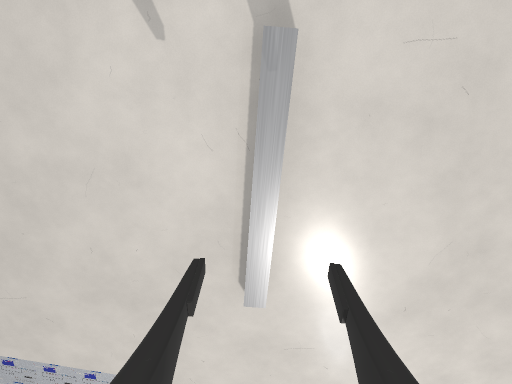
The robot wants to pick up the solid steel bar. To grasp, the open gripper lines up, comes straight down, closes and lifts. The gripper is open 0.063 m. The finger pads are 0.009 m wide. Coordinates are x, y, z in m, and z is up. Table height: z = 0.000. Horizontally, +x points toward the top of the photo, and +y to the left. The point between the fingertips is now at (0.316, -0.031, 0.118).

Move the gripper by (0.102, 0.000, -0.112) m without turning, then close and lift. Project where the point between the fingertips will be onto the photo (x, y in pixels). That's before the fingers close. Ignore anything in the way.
(269, 47)

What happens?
It swings in the fingers, since they grip too far from its center of mass.

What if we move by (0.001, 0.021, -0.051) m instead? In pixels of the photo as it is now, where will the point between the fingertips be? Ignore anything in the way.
(235, 214)

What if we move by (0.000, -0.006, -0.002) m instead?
(278, 264)

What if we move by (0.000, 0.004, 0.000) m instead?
(259, 266)

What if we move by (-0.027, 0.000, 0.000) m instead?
(265, 306)

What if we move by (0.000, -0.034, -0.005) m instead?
(332, 262)

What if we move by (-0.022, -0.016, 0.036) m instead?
(301, 363)

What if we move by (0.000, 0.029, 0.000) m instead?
(209, 265)

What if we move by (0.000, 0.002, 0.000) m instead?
(263, 266)
